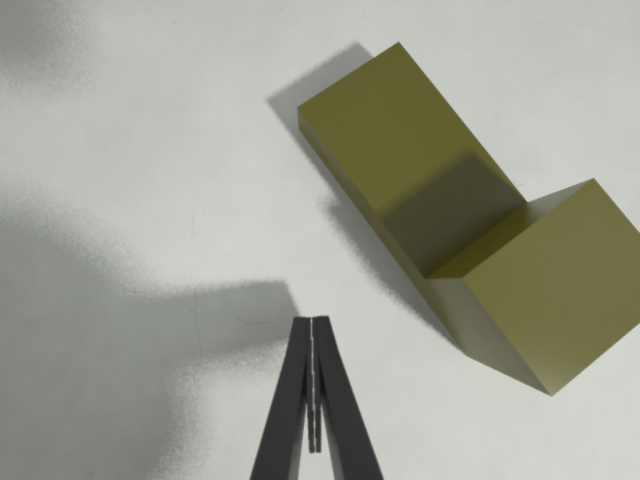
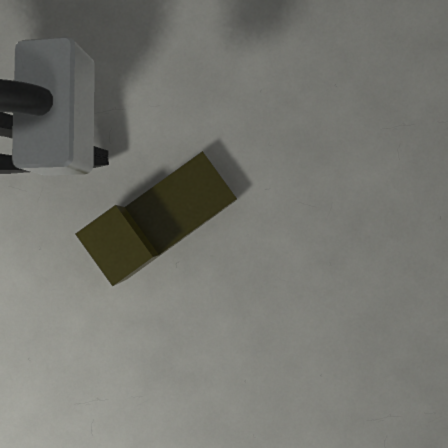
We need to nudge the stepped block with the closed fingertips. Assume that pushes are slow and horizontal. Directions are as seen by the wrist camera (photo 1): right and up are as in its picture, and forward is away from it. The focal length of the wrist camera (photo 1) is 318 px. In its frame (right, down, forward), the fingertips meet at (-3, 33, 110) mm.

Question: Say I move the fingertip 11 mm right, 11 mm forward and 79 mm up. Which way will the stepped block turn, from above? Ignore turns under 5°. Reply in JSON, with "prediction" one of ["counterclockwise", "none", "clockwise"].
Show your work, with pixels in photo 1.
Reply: The push goes from (311, 336) to (342, 120).
In photo 1, it goes mostly up.
The center of mass is at (462, 223).
The push's line passes left of the center of mass.
Pushing up, left of the center of mass, turns it clockwise.
Answer: {"prediction": "clockwise"}

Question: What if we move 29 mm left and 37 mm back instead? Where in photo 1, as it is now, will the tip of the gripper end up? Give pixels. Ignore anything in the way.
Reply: (178, 385)

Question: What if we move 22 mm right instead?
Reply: (374, 336)
